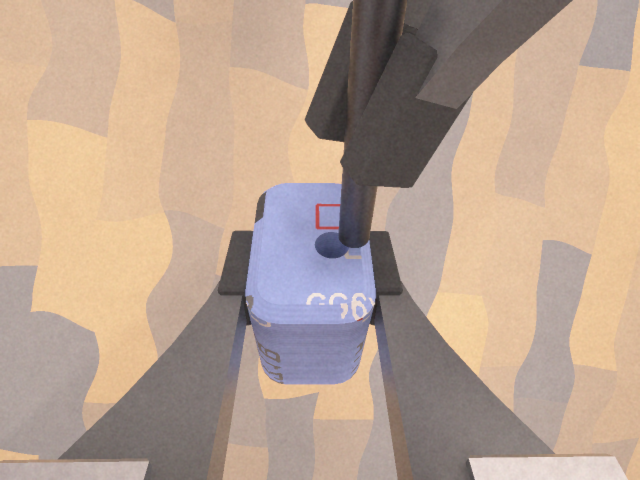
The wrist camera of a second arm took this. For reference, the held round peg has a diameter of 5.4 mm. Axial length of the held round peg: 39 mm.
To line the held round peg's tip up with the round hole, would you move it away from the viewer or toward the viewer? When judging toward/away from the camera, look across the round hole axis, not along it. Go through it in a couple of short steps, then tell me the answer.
Tip at (353, 238), round hole at (331, 244)
Gap along the axis ≈ 0.2 mm
Pushed straight in, it lands at (353, 238)
Its miss has a component of 8.0 px away from the viewer
Scale that way ≈ 4.35 px/mm
Offset = 8.0 / 4.35 = 1.8 mm
Answer: Toward
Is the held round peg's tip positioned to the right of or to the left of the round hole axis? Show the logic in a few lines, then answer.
Tip at (353, 238), round hole at (331, 244)
Gap along the axis ≈ 0.2 mm
Pushed straight in, it lands at (353, 238)
Its miss has a component of 20.9 px to the right
Scale that way ≈ 5.72 px/mm
Offset = 20.9 / 5.72 = 3.7 mm
Answer: Right
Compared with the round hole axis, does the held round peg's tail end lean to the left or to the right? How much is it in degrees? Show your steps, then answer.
Tip at (353, 238)
30 mm back along its center line: (372, 71)
If it were straight, that would be at (375, 70)
The difference has a component of 3.5 px to the left
At about 8.63 px/mm, that's 3.5 / 8.63 = 0.4 mm
Its tail end leans asin(0.4 / 30) = 1° that way, so its tip points to the right
Answer: Left, 1°
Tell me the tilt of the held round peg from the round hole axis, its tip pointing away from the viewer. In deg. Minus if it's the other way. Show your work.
If it were straight, the held round peg would be seen about 41° from end-on
It's seen about 41° from end-on
Its tail end leans 41 - 41 = 0°
Answer: 0
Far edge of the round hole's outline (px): (333, 232)
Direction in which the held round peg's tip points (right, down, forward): [-0.01, 0.64, 0.77]
